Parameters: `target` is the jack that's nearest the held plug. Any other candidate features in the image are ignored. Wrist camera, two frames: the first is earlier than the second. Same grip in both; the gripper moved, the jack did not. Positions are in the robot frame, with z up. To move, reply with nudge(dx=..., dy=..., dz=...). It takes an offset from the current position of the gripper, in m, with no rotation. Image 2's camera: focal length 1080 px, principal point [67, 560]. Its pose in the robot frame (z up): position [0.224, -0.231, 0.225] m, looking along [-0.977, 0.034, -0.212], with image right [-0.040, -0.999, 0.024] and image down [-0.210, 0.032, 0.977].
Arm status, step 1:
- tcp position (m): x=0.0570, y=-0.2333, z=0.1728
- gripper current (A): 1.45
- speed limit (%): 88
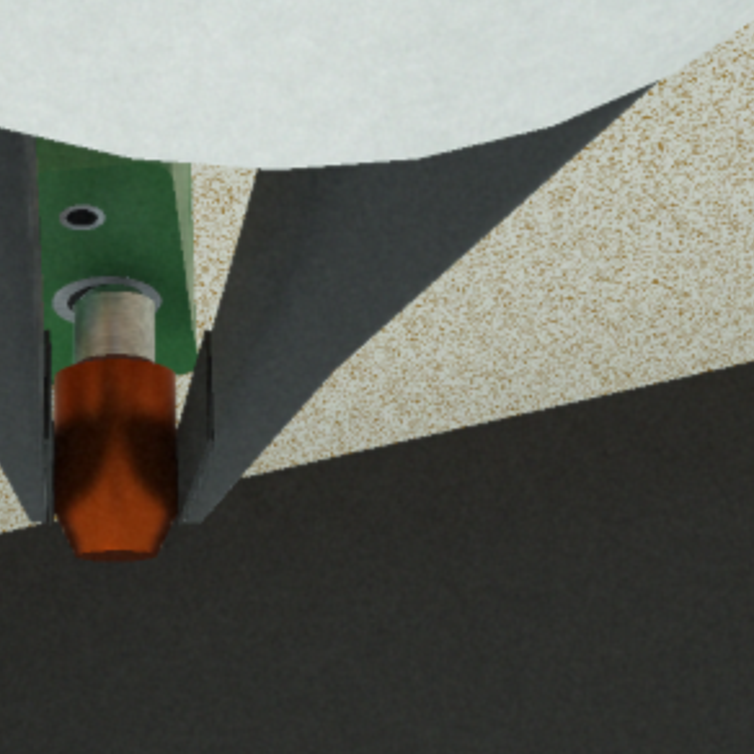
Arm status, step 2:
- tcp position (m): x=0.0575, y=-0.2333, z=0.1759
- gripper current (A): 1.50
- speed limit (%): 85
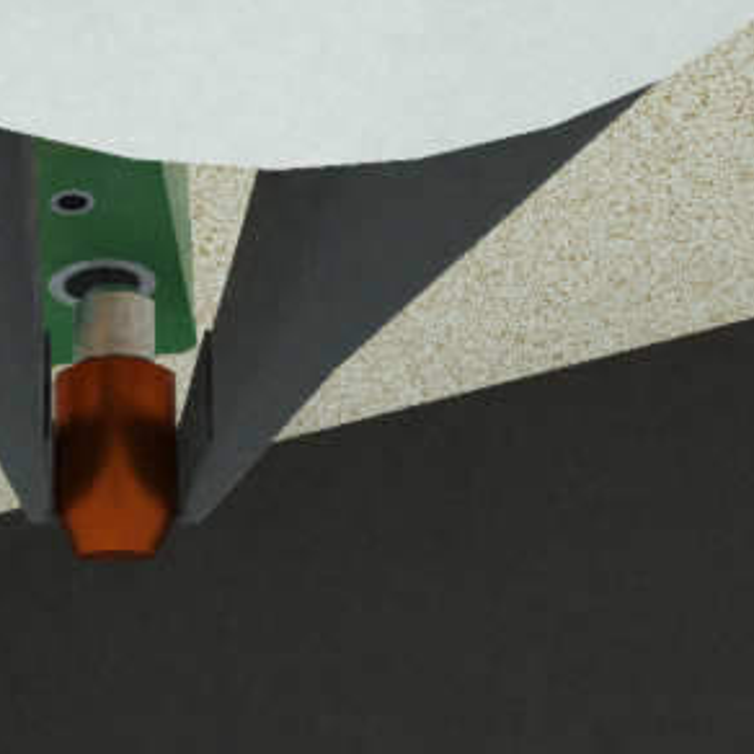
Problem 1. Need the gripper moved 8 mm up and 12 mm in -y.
nudge(dx=0.0000, dy=-0.0120, dz=0.0080)
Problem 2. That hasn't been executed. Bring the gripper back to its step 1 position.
nudge(dx=-0.0005, dy=0.0000, dz=-0.0031)
